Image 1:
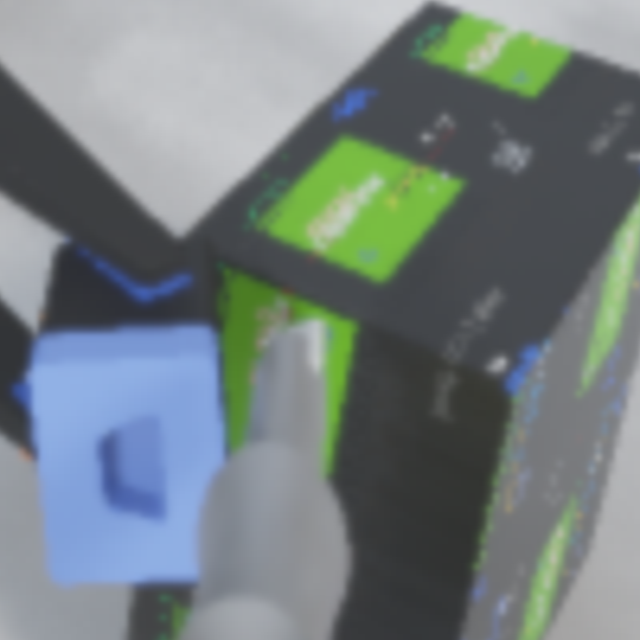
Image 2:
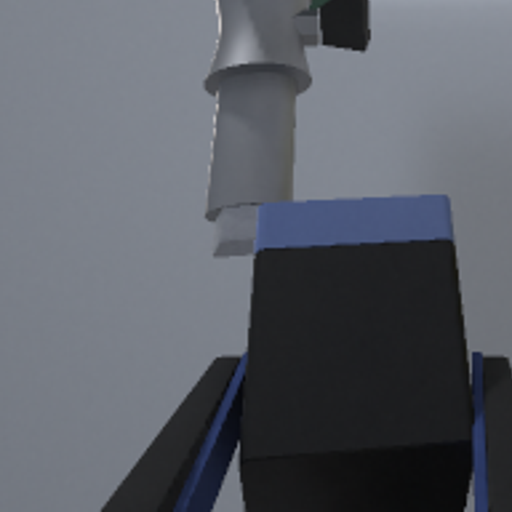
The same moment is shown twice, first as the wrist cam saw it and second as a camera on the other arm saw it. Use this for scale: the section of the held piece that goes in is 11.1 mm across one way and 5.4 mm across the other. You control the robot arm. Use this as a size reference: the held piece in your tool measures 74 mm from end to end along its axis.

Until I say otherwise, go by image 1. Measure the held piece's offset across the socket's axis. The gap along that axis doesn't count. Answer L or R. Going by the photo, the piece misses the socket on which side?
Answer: R
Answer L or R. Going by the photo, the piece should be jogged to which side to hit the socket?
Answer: L
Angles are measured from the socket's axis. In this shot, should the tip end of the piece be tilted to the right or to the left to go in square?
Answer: It should be tilted to the left.
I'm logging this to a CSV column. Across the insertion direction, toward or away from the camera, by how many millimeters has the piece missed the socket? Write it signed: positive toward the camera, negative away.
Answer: 17
